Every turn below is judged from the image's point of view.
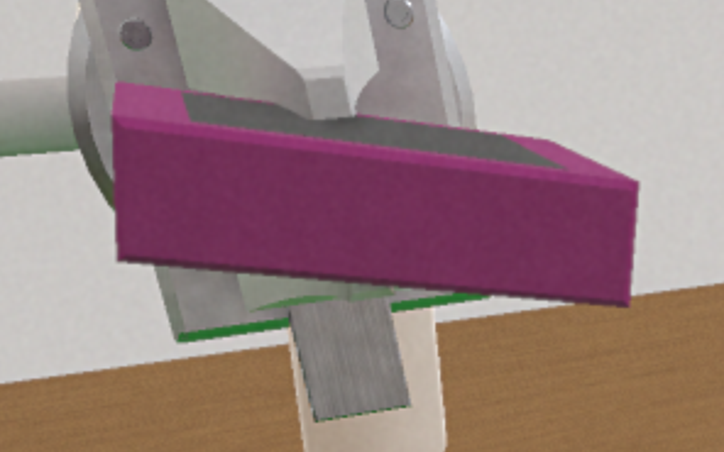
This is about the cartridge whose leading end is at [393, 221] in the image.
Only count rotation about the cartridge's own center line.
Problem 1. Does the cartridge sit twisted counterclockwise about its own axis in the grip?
no
